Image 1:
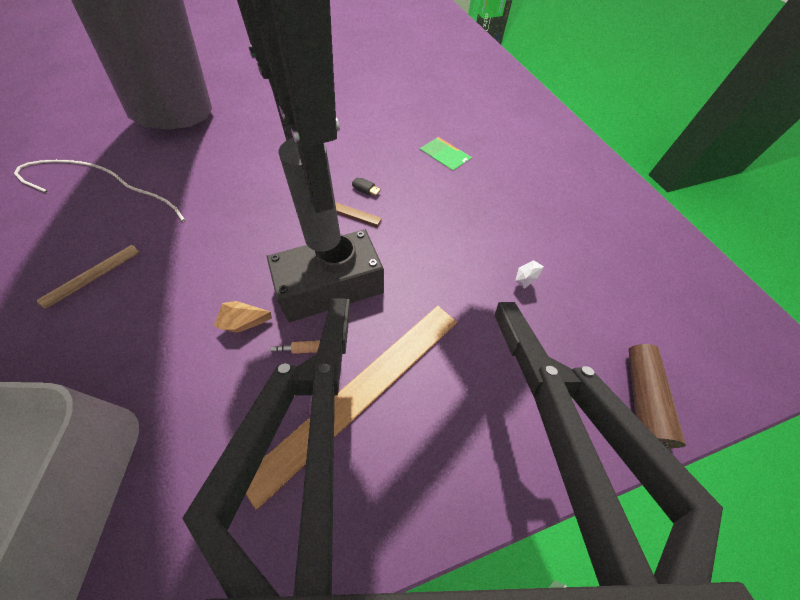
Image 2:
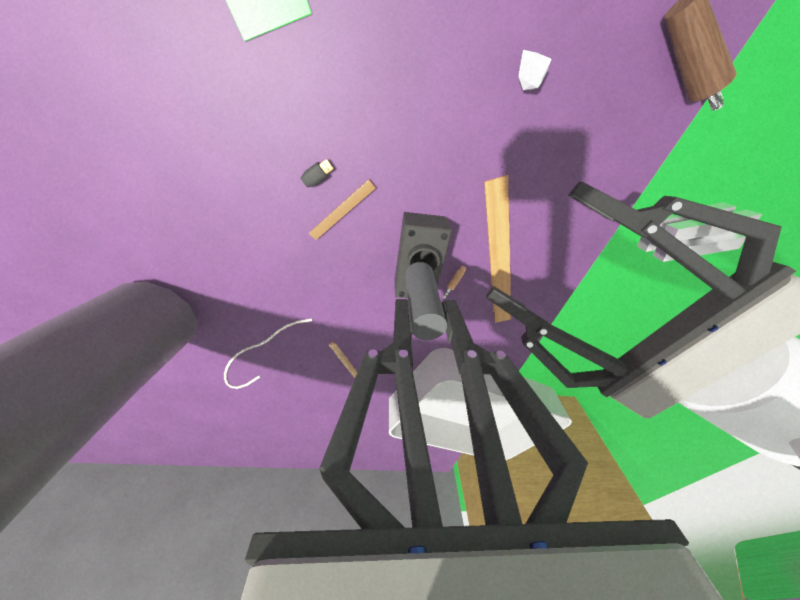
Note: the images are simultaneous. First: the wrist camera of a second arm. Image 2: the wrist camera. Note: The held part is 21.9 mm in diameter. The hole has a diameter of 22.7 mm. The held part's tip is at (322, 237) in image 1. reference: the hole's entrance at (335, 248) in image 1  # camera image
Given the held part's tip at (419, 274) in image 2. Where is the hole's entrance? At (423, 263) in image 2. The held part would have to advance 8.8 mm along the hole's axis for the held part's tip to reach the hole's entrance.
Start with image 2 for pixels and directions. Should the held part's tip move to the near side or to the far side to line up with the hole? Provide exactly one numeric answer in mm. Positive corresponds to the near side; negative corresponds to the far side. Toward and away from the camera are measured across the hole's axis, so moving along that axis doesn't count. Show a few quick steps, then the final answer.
Image 2: tip at (419, 274), hole at (423, 263)
Image 1: tip at (322, 237), hole at (335, 248)
Let g be the gap along the axis, d the offset away from image 2's camera, and s the offset to the right in image 2
s ≈ -5.3 mm
In image 2 it looks 7.8 mm out along the axis: 0.5 g + 0.86 d + 0.02 s = 7.8
In image 1 it looks 7.9 mm out along the axis: 0.65 g - 0.35 d - 0.68 s = 7.9
Solving: g = 8.8 mm, d = 4.1 mm
Answer: 4.1
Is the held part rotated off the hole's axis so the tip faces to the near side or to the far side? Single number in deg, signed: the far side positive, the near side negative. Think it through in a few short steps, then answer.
Tip at (419, 274)
50 mm back along its center line: (426, 316)
If it were straight, that would be at (426, 316)
The difference has a component of 0.0 px to the far side
At about 1.18 px/mm, that's 0.0 / 1.18 = 0.0 mm
Its rear end leans asin(0.0 / 50) = 0° that way
Answer: 0
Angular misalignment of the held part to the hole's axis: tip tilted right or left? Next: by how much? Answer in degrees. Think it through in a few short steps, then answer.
Tip at (419, 274)
50 mm back along its center line: (426, 316)
If it were straight, that would be at (426, 316)
The difference has a component of 0.2 px right
At about 1.58 px/mm, that's 0.2 / 1.58 = 0.1 mm
Its rear end leans asin(0.1 / 50) = 0° that way
Answer: 0°
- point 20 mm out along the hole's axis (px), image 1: (330, 226)
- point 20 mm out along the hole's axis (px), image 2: (426, 276)
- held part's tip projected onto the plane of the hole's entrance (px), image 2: (418, 268)
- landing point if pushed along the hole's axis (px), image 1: (325, 246)
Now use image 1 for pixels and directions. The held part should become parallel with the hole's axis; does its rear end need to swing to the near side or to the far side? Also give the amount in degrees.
0°
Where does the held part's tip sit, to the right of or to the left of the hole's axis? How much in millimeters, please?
6.0 mm left
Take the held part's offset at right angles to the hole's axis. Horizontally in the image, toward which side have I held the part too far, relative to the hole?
The left.
